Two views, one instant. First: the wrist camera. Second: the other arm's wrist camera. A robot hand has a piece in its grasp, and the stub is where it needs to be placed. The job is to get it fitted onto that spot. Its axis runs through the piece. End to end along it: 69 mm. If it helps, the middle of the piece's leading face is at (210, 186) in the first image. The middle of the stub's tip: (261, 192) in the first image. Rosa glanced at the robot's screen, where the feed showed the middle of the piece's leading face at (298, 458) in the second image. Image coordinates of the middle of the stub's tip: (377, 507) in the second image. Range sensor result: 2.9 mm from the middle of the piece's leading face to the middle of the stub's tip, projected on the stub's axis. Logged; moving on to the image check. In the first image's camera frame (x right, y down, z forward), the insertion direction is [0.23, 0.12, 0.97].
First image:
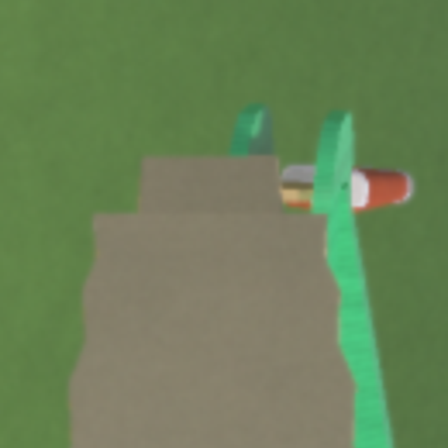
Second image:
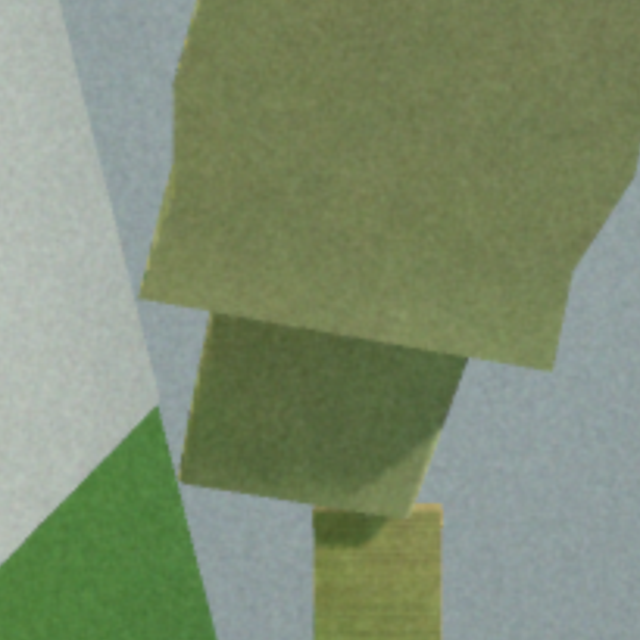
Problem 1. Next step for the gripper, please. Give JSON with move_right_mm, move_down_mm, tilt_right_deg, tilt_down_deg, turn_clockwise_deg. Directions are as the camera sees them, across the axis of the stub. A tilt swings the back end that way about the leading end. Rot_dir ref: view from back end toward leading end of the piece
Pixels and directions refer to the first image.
{"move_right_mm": 4.6, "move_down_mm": 0.6, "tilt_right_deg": -10, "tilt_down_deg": -28, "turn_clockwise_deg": 3}
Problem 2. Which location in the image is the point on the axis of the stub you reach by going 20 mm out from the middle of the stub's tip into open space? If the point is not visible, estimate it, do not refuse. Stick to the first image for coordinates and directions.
(222, 195)
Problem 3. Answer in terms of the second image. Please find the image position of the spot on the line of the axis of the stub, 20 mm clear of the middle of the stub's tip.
(377, 166)
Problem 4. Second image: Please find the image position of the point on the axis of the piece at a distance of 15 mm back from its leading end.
(353, 261)
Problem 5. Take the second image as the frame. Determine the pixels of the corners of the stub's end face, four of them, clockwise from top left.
(313, 503), (441, 503), (442, 511), (312, 511)
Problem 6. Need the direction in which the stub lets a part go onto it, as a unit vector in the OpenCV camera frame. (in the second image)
[0.00, 0.99, 0.11]
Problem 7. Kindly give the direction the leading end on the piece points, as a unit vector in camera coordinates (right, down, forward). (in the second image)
[-0.22, 0.81, 0.55]
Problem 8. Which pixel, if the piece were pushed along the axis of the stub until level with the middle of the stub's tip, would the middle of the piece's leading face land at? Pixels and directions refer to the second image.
(298, 506)
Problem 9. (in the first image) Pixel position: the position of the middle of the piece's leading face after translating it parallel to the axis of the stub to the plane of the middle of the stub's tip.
(216, 186)
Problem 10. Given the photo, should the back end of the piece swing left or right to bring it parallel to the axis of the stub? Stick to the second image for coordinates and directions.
left
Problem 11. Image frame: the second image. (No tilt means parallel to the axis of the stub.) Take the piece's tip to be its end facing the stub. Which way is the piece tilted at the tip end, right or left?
Left
